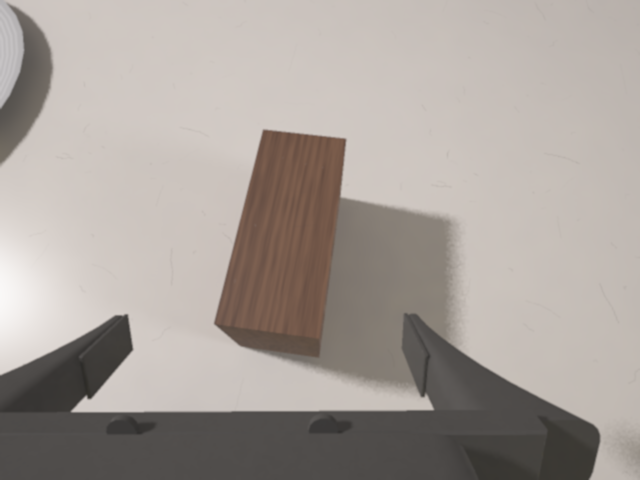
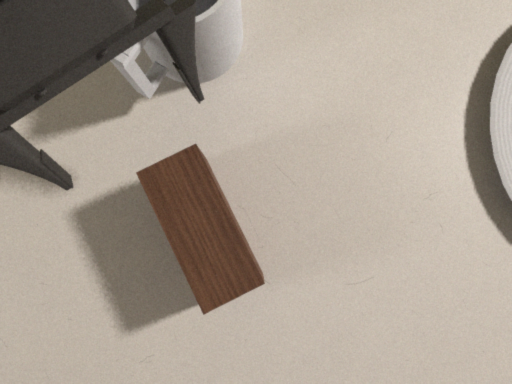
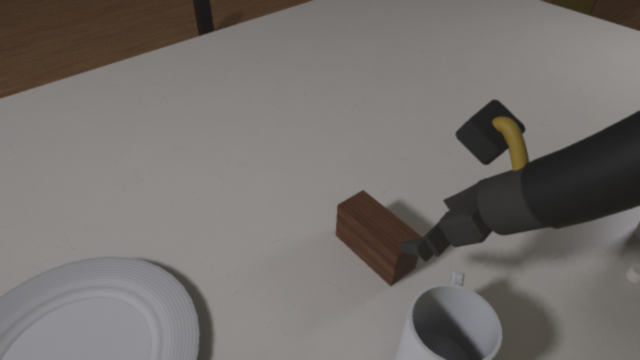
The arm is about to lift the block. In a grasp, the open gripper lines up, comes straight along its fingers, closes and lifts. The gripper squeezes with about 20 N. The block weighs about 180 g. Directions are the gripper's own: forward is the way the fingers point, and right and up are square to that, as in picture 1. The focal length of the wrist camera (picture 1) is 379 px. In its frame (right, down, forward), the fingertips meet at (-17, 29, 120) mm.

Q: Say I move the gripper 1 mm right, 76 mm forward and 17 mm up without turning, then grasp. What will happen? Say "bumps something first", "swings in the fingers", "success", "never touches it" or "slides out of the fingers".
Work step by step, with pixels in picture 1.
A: Open fingertips: (201, 225) and (374, 224)
Their height above the table: 54 mm
Way in: clear.
The fingers overlap it by 14 mm from their tips.
Width at the pads: 48 mm
Once gripped, the pads press on it about 10° from head-on.
Weight: about 180 g
Center of mass: (291, 245)
The pads can hold that.
Answer: success

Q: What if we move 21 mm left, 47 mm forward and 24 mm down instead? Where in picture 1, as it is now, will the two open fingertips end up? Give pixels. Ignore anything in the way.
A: (140, 327) and (330, 326)

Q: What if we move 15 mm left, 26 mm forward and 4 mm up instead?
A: (123, 288) and (350, 287)

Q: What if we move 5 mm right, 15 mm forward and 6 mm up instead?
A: (164, 295) and (408, 294)

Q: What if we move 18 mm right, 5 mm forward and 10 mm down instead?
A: (194, 350) and (449, 348)
